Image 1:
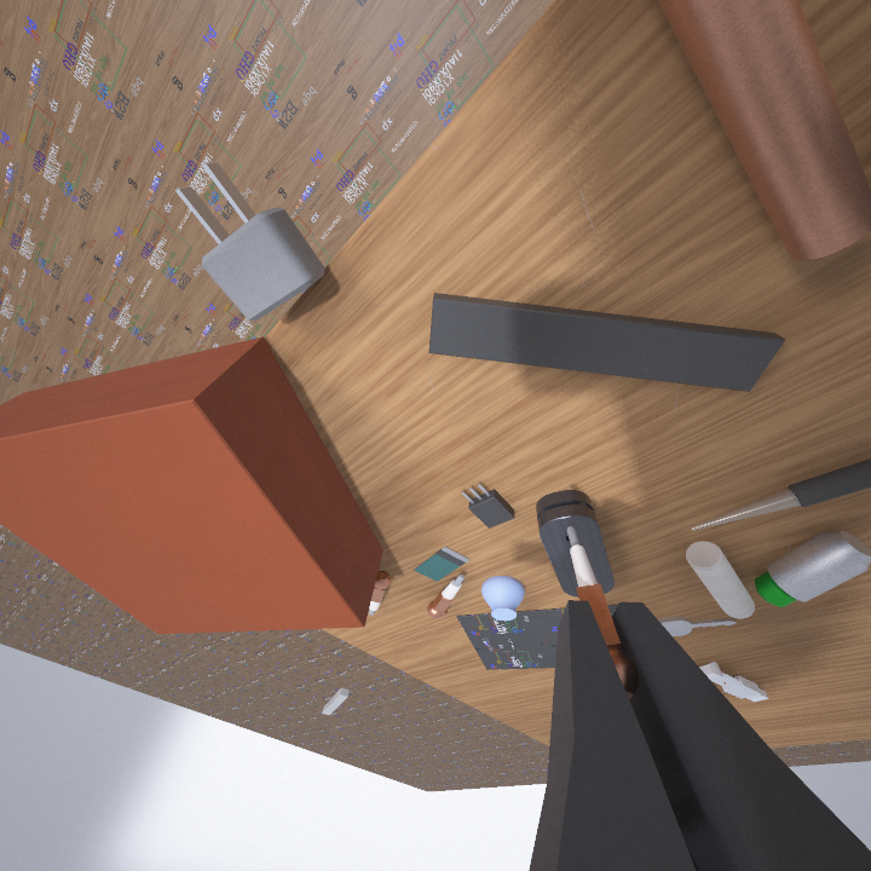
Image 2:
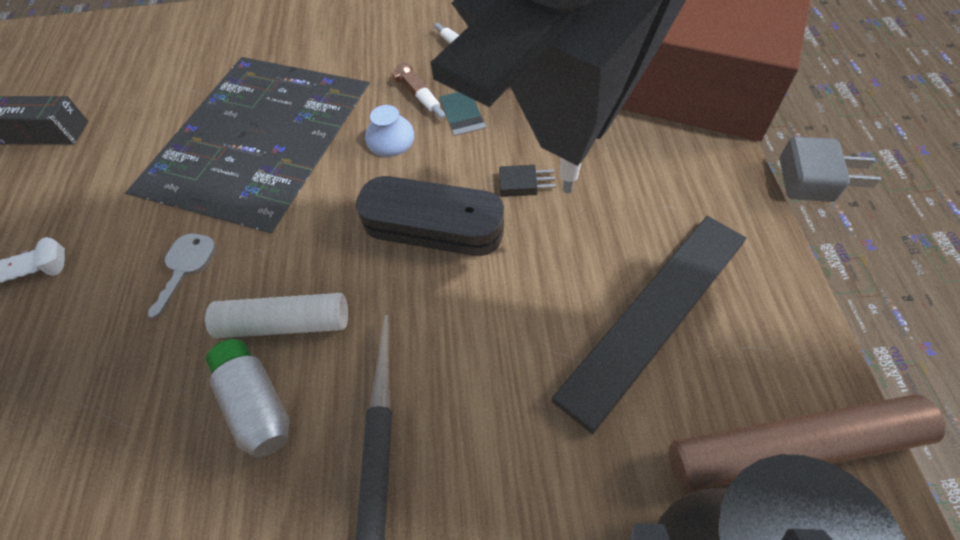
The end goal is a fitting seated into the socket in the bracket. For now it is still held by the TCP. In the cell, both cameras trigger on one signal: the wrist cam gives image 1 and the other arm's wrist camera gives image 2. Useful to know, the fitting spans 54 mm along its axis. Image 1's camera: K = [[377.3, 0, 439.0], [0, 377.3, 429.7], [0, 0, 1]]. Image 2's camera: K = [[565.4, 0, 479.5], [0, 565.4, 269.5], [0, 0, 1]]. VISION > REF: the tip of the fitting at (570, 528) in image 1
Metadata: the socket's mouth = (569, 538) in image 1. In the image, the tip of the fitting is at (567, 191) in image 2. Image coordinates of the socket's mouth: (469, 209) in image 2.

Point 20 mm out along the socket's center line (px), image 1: (577, 574)
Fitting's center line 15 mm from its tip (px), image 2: (569, 168)
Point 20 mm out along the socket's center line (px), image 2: (466, 182)
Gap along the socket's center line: 30 mm
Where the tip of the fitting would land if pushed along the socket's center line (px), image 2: (562, 232)
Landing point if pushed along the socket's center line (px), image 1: (557, 473)
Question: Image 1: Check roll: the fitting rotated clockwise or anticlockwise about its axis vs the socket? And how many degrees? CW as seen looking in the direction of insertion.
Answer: Hard to tell from this view: somewhere between 7° clockwise and 26° anticlockwise. A closer look or another angle would help.
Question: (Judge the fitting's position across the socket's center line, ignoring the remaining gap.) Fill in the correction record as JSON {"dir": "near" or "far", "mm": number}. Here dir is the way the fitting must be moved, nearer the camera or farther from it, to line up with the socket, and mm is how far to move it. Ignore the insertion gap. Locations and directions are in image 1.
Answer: {"dir": "far", "mm": 46}
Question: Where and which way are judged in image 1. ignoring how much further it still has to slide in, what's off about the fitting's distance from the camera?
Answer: it's too close
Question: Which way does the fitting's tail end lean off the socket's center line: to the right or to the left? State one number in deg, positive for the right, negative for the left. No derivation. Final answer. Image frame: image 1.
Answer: 3
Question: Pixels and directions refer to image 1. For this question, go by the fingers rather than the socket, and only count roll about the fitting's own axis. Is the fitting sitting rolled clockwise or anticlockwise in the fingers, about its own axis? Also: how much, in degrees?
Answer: Unclear from this view: somewhere between 7° anticlockwise and 40° anticlockwise. A closer look or another angle would help.
